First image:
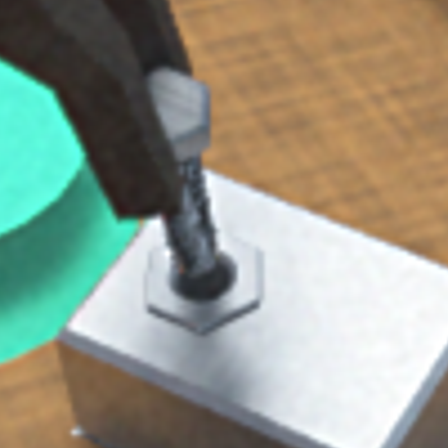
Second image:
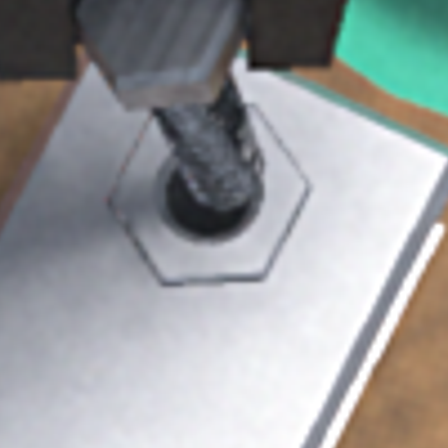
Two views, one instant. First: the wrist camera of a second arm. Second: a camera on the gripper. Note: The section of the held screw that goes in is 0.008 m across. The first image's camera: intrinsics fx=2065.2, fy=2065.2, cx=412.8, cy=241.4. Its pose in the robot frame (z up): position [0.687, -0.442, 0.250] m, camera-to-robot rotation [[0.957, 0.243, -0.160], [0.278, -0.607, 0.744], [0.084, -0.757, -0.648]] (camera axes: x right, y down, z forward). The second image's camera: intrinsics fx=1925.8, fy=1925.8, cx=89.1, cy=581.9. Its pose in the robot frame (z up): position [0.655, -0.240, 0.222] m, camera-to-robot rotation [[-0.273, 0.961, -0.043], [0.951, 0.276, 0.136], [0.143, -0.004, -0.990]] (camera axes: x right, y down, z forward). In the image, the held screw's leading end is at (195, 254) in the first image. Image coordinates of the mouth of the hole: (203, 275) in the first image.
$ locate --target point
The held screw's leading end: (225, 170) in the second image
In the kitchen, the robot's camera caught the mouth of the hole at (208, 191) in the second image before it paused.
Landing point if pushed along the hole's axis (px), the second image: (225, 180)
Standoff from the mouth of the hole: 3.2 mm
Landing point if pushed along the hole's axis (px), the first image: (197, 267)

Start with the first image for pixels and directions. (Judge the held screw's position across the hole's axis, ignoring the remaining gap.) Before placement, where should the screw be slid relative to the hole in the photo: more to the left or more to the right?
It should be slid more to the right.

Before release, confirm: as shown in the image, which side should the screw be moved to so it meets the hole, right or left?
Right
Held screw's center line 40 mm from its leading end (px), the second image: (158, 14)

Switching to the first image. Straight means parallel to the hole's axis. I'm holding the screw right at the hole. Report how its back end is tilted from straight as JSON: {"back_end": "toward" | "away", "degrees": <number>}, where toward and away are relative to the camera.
{"back_end": "toward", "degrees": 9}
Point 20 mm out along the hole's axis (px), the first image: (189, 193)
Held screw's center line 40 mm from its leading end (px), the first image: (163, 113)

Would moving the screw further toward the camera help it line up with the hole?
Yes

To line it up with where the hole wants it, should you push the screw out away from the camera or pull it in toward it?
Pull in

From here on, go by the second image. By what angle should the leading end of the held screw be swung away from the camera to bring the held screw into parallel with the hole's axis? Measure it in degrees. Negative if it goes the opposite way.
-1
